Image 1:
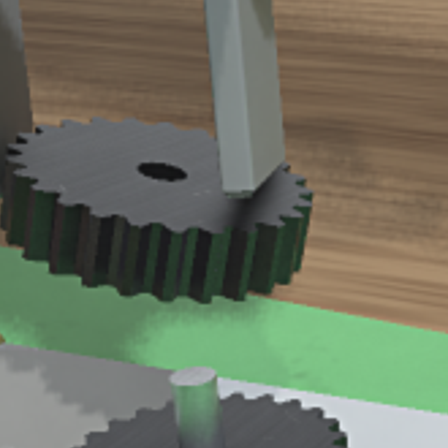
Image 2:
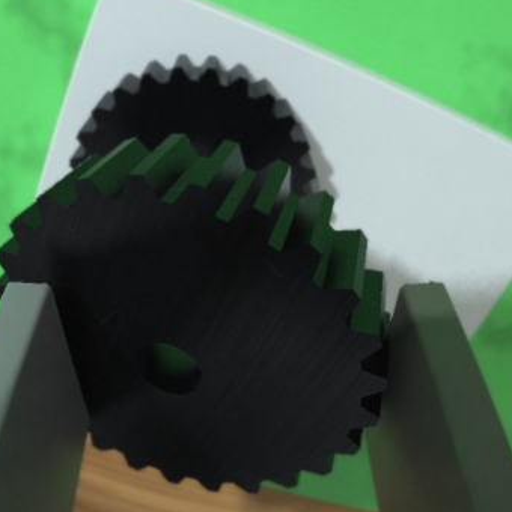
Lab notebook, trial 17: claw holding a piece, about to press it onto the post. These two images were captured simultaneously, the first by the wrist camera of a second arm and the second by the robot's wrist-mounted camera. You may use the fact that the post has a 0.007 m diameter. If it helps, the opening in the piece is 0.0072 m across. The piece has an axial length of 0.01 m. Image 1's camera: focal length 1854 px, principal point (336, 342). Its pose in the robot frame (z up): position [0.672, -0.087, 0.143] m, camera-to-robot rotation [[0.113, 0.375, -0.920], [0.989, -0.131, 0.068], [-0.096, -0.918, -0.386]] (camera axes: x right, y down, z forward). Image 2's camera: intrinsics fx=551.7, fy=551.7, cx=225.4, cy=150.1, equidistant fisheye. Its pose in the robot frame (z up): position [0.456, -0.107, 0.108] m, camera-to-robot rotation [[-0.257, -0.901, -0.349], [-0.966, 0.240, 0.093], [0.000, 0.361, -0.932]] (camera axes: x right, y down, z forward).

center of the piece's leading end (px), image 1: (151, 238)
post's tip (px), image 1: (192, 376)
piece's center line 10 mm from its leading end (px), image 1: (161, 173)
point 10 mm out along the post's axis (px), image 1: (184, 313)
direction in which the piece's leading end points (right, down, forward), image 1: [-0.18, 0.89, 0.41]
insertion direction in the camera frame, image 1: [0.10, 0.92, 0.39]
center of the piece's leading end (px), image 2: (199, 311)
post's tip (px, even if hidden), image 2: (186, 226)
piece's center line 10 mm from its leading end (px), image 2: (169, 367)
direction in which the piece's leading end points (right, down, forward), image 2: [0.27, -0.35, 0.89]
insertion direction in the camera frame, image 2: [0.00, -0.36, 0.93]
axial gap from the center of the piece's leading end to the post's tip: 22 mm
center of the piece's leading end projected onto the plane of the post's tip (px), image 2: (205, 221)
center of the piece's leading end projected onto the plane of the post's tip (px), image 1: (171, 379)

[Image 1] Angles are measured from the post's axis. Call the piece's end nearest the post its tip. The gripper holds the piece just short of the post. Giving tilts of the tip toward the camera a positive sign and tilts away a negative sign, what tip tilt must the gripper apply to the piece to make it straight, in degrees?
+4°

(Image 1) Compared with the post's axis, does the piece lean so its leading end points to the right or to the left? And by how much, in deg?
15° left

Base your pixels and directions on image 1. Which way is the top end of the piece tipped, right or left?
It's tipped right.

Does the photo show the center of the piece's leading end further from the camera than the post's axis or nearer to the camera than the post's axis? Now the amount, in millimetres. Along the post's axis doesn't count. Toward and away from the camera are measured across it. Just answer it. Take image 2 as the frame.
1 mm nearer
